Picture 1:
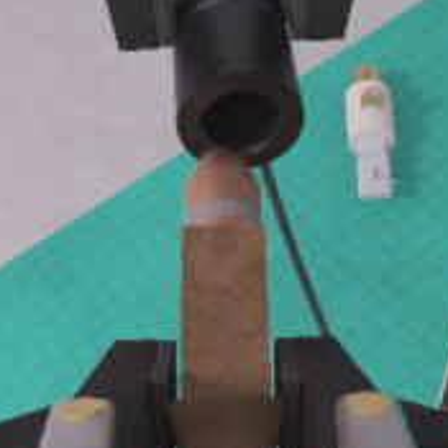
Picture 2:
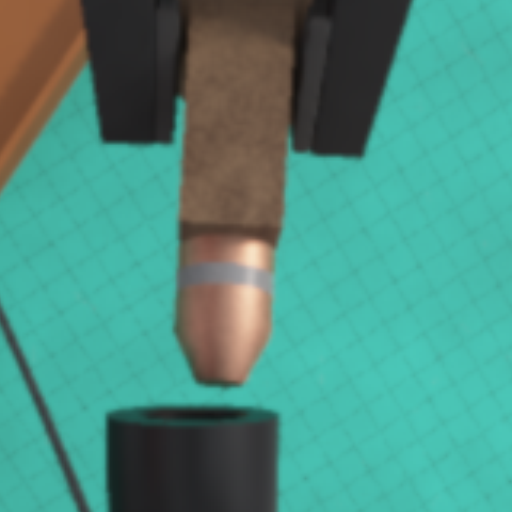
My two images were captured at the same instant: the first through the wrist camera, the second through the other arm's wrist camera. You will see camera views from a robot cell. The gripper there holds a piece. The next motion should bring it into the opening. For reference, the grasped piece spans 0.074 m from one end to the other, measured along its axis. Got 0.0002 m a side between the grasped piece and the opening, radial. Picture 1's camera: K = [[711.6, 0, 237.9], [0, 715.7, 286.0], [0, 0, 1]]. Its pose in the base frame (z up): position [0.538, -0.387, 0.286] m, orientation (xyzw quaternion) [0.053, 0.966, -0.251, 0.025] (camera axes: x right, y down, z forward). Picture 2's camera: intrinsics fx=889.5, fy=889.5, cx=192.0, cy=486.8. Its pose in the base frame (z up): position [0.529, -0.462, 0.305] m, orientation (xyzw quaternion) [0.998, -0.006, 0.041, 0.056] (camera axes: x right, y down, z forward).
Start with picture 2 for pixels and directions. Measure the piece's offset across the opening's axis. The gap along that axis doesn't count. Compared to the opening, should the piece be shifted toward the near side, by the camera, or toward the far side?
Toward the near side, 4 mm.
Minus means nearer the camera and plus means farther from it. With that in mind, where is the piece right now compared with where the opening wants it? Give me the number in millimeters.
+4 mm
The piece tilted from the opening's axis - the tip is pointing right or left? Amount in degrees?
left, 3°
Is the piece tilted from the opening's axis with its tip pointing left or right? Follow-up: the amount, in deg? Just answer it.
left, 3°
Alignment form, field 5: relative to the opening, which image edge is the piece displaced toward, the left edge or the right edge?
Right edge
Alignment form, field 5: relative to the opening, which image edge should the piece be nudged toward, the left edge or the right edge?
Left edge
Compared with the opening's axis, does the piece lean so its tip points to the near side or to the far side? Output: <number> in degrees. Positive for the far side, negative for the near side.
-15
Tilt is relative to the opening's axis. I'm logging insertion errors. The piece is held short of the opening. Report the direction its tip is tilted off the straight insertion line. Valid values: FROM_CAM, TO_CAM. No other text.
TO_CAM
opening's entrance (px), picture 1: (240, 124)
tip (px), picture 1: (222, 155)
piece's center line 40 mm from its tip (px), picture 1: (226, 403)
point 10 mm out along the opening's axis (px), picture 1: (246, 170)
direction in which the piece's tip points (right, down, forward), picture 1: [-0.02, -0.94, 0.34]
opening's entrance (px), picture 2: (192, 413)
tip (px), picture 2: (219, 383)
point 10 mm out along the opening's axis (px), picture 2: (192, 328)
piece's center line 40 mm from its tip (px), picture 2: (237, 66)
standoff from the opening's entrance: 3 mm
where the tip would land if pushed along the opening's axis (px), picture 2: (219, 410)
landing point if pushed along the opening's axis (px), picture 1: (220, 141)
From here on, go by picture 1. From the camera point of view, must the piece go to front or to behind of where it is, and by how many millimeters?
To front, 3 mm
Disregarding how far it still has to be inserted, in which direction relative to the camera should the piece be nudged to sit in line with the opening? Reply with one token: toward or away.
toward
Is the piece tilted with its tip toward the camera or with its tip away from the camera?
It's tilted 14° with its tip toward the camera.
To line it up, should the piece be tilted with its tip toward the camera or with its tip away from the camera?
Tilt it 14° with its tip away from the camera.
